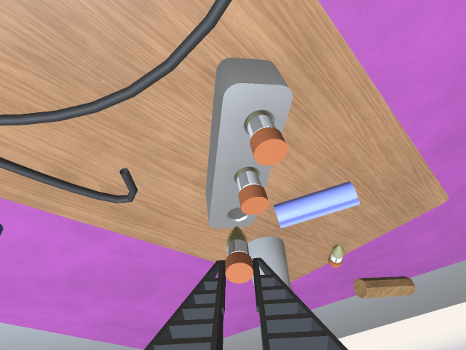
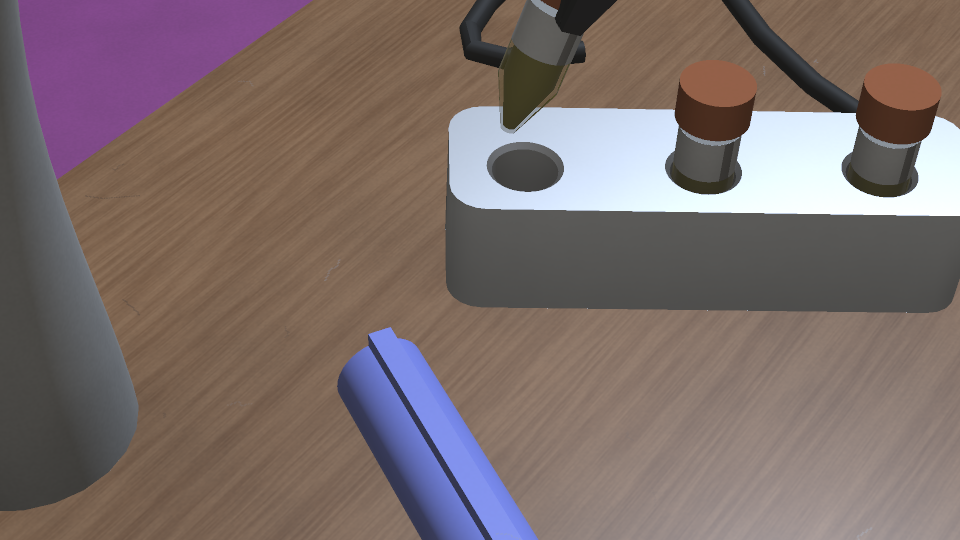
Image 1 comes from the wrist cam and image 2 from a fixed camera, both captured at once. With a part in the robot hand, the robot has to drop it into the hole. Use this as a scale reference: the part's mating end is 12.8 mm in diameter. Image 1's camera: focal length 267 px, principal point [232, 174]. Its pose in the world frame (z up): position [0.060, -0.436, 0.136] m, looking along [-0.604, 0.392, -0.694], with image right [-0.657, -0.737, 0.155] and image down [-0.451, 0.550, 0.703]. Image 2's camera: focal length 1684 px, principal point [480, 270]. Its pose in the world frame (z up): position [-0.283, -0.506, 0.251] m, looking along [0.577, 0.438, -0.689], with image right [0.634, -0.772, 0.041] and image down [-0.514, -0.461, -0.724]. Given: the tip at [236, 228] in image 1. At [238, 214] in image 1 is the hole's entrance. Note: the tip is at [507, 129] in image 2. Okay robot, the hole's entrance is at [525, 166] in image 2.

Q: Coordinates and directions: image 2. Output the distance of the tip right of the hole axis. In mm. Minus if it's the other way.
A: -4.2
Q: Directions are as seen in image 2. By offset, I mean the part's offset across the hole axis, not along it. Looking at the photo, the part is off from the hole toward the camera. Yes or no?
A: No
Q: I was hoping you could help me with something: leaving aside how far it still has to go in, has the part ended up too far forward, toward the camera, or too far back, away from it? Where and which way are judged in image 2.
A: back
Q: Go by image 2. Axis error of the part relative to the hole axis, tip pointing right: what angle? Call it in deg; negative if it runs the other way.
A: -17
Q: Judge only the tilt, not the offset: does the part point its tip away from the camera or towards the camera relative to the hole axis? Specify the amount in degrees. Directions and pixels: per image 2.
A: towards, 11°
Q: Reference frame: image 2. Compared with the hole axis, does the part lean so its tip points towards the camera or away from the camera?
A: towards
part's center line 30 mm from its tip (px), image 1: [238, 260]
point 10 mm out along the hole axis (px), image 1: [240, 226]
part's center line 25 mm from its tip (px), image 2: [552, 23]
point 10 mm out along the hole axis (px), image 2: [528, 128]
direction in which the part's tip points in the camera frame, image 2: [-0.34, 0.79, 0.52]
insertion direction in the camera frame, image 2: [-0.04, 0.72, 0.69]
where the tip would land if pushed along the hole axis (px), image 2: [505, 159]
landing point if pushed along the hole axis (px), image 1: [234, 218]
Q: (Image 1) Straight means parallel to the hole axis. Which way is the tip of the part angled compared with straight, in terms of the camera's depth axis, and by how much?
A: Away from the camera, 20°
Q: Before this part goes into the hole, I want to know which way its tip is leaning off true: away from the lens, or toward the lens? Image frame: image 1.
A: Away from the lens
